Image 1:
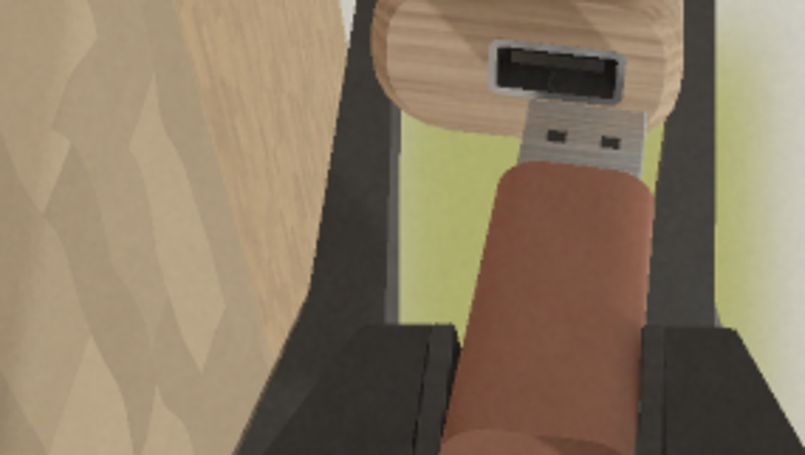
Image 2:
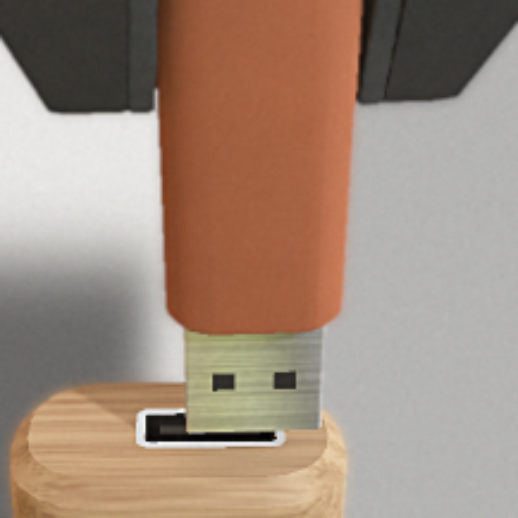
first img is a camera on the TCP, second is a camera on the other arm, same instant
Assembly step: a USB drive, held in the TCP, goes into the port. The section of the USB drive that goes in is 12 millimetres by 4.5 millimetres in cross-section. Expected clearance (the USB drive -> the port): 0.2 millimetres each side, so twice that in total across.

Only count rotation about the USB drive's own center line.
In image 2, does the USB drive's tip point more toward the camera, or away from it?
away

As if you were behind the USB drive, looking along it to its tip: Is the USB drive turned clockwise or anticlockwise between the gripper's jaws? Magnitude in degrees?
clockwise, 6°

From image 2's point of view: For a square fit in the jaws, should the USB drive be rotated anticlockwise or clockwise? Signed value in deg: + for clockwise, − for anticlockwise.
-6

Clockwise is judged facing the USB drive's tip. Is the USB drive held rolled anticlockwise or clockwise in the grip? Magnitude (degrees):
anticlockwise, 6°

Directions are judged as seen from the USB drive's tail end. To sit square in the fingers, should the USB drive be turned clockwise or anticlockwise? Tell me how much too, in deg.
anticlockwise, 6°
